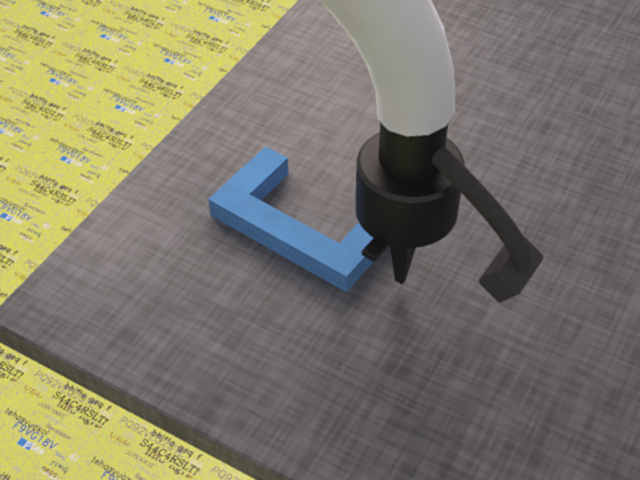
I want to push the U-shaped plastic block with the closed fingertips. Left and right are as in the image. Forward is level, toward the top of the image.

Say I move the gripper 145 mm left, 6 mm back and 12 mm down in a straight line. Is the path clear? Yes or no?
No
